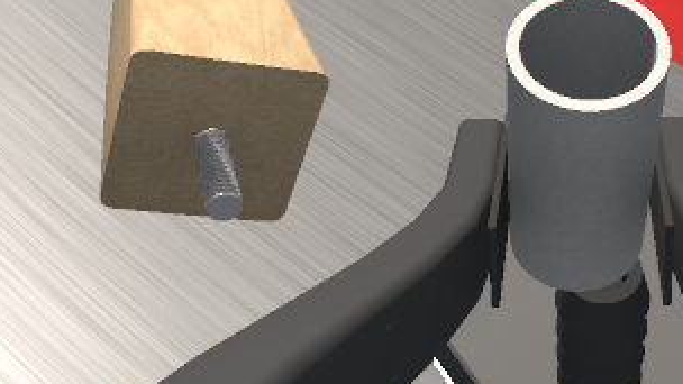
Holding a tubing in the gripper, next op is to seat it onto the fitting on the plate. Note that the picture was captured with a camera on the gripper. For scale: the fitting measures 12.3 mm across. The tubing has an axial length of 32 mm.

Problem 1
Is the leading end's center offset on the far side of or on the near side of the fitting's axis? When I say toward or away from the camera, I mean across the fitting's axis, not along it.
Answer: near side

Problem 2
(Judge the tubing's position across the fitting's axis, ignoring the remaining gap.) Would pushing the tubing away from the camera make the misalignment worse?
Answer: No

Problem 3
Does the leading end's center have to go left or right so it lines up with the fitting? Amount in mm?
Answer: right, 3.3 mm

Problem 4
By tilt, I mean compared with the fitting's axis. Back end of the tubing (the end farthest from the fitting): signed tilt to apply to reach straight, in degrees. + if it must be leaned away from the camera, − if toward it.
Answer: 2.0°

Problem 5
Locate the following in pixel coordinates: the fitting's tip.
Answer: [603, 271]

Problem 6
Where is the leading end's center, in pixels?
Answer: [576, 235]

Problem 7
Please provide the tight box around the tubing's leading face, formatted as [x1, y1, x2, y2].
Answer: [509, 181, 642, 292]

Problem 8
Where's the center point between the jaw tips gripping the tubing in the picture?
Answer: [579, 146]

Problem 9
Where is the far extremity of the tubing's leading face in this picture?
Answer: [578, 181]

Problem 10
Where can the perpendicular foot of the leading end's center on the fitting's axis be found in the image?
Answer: [606, 212]
